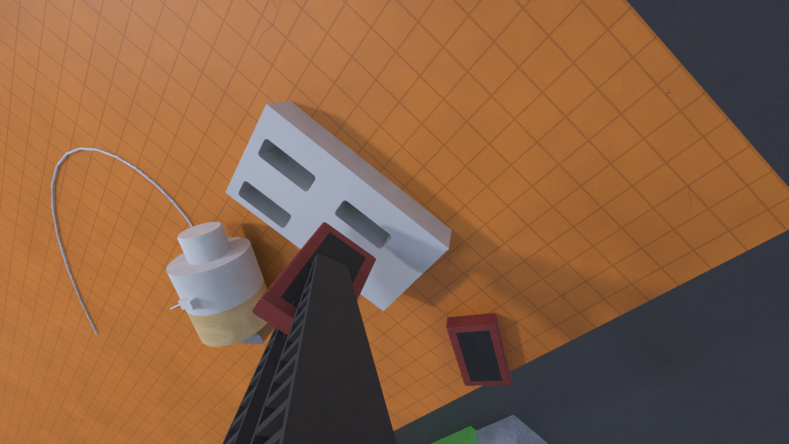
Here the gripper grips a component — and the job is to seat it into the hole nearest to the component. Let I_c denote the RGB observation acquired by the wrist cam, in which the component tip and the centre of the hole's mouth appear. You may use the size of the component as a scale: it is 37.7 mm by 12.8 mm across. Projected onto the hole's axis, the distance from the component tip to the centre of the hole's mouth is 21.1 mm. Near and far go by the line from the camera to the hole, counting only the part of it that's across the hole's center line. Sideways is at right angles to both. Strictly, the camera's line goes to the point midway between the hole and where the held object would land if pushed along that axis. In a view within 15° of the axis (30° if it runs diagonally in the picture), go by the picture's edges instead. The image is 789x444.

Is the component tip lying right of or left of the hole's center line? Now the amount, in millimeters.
Left, 1 mm

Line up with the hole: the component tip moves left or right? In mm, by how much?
Right, 1 mm

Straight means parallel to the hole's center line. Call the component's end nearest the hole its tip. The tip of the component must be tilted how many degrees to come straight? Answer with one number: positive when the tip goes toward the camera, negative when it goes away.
-6°

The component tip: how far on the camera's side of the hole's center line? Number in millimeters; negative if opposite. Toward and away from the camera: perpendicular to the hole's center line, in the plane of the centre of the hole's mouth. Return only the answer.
-6

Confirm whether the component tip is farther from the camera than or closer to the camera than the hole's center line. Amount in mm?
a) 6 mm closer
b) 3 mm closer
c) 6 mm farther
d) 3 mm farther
c

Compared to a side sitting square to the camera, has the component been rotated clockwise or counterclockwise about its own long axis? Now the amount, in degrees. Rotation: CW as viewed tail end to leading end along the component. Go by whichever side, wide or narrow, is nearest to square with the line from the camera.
Clockwise, 5 degrees

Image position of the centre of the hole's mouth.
[363, 225]

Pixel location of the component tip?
[345, 246]

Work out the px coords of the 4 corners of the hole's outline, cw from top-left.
[344, 198], [392, 236], [380, 250], [333, 213]

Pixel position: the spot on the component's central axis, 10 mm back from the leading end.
[339, 256]

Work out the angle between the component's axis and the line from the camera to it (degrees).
42 degrees

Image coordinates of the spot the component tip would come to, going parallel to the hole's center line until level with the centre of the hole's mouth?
[357, 230]
